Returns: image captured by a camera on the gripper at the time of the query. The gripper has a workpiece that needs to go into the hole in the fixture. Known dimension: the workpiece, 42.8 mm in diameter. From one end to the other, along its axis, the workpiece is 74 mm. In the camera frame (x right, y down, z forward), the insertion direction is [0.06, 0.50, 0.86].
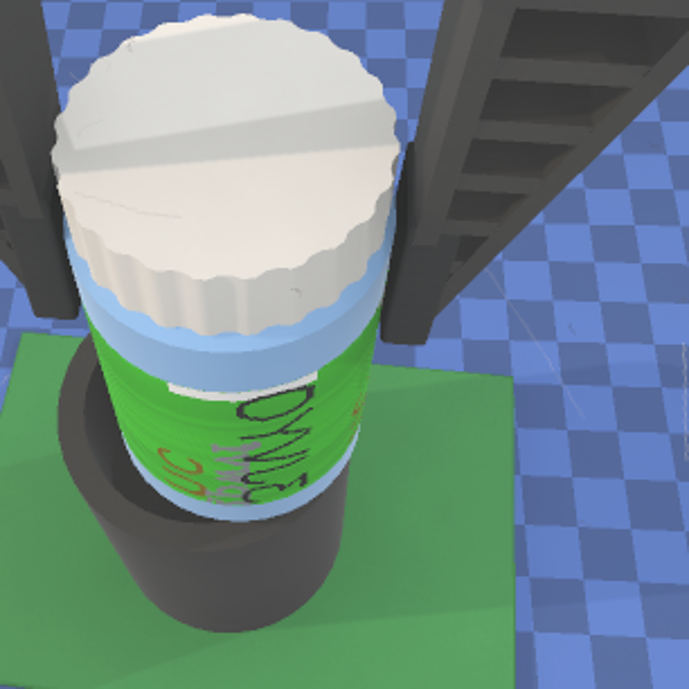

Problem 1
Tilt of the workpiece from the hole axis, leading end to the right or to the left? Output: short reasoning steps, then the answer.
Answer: Leading end at (240, 409)
50 mm back along its center line: (231, 251)
If it were straight, that would be at (219, 266)
The difference has a component of 14.7 px to the right
At about 7.31 px/mm, that's 14.7 / 7.31 = 2.0 mm
Its tail end leans asin(2.0 / 50) = 2° that way, so its leading end points to the left
Answer: Left
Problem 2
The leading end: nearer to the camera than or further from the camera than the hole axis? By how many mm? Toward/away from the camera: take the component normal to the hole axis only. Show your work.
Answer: Leading end at (240, 409), hole at (204, 403)
Gap along the axis ≈ 1.3 mm
Pushed straight in, it lands at (241, 412)
Its miss has a component of 15.7 px nearer to the camera
Scale that way ≈ 5.11 px/mm
Offset = 15.7 / 5.11 = 3.1 mm
Answer: Nearer, 3.1 mm
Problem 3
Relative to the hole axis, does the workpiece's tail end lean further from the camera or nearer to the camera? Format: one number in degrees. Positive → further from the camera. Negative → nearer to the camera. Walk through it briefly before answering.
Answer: Leading end at (240, 409)
50 mm back along its center line: (231, 251)
If it were straight, that would be at (219, 266)
The difference has a component of 12.7 px further from the camera
At about 6.23 px/mm, that's 12.7 / 6.23 = 2.0 mm
Its tail end leans asin(2.0 / 50) = 2° that way, so its leading end points nearer to the camera
Answer: 2
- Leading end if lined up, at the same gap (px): (204, 400)
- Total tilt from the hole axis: 3°
